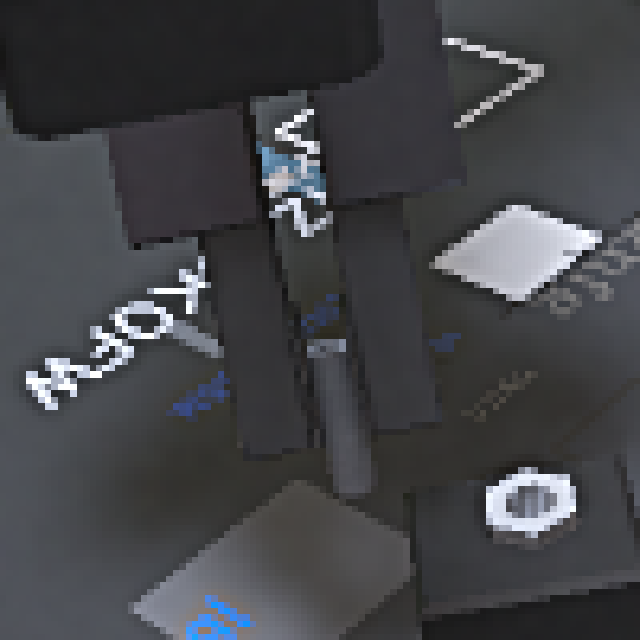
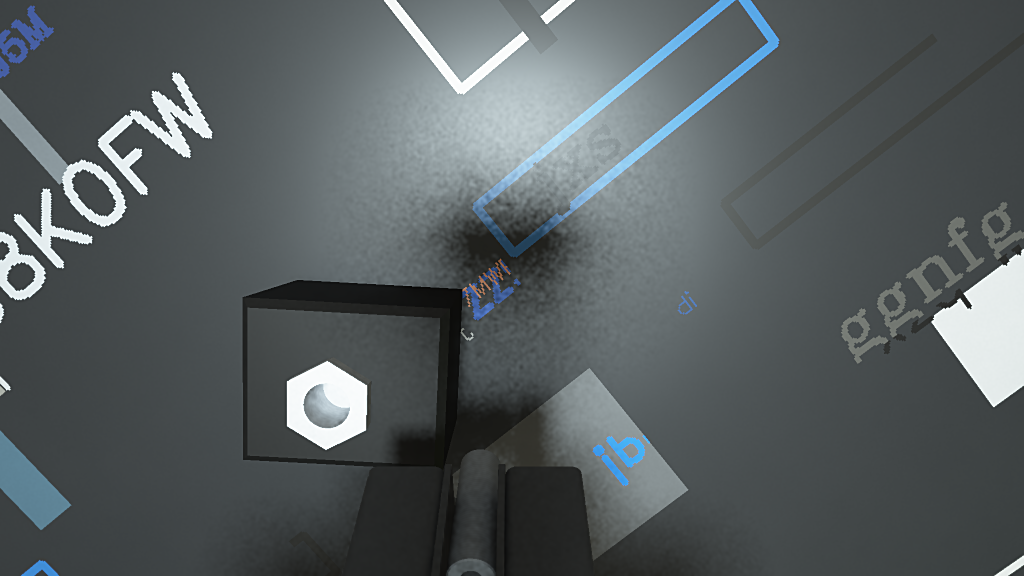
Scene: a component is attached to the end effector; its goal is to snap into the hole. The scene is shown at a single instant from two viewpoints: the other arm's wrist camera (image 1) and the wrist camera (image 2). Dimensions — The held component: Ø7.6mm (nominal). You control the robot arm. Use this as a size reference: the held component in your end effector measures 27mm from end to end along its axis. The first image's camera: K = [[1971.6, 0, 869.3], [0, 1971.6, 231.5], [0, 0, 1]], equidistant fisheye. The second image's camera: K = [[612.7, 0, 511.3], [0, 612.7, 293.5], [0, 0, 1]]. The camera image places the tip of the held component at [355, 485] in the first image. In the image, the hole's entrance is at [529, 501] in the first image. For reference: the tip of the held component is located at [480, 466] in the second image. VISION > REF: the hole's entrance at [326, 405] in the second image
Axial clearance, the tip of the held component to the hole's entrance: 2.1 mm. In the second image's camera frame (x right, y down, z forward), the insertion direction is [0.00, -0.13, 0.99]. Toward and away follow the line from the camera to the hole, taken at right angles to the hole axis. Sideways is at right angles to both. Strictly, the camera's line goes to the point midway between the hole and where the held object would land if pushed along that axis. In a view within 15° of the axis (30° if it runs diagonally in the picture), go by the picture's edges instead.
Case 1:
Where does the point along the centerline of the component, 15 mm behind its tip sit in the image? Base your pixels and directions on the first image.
[339, 408]
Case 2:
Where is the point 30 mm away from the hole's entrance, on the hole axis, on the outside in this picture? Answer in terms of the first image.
[506, 362]
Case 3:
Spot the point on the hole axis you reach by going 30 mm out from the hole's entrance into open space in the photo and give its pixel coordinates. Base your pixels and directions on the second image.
[262, 473]
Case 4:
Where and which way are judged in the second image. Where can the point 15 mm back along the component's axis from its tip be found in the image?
[475, 523]
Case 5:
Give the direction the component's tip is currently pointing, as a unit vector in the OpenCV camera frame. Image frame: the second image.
[0.01, -0.37, 0.93]
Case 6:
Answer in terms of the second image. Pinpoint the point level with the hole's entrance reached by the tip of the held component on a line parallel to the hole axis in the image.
[481, 461]
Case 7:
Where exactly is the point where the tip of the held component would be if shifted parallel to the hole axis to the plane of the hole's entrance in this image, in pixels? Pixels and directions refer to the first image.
[357, 494]
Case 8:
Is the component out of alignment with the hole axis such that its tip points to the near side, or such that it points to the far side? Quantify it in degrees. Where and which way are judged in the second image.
Near side, 13°
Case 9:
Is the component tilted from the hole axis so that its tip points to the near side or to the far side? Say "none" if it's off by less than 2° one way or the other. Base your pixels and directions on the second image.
Near side
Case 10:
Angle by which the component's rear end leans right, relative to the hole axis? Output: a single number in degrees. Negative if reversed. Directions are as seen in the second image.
6
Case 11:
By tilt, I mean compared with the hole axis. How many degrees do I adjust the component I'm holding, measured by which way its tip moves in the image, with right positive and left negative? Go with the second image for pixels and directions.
6°
